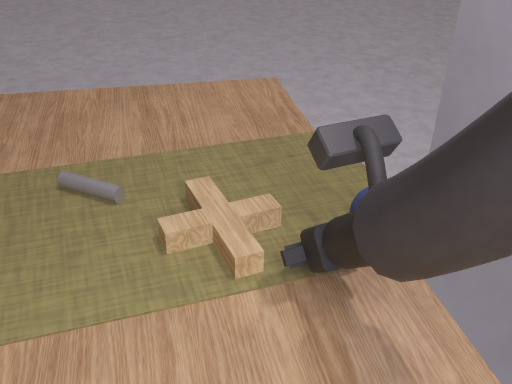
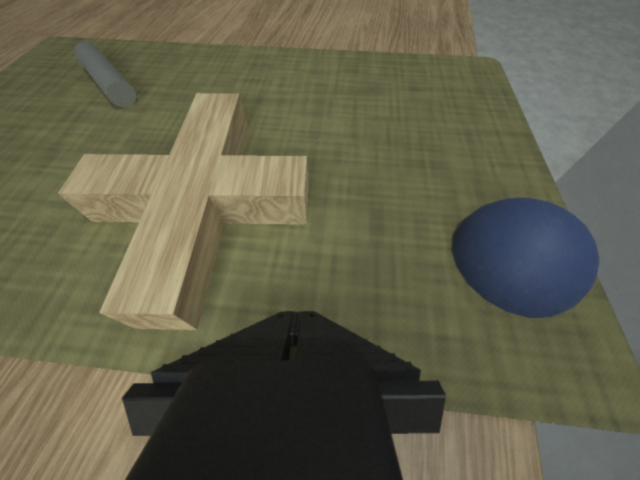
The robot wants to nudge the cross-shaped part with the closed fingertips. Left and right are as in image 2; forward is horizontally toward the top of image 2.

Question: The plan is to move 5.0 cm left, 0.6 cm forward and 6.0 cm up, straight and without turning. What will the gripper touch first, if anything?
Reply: Nothing
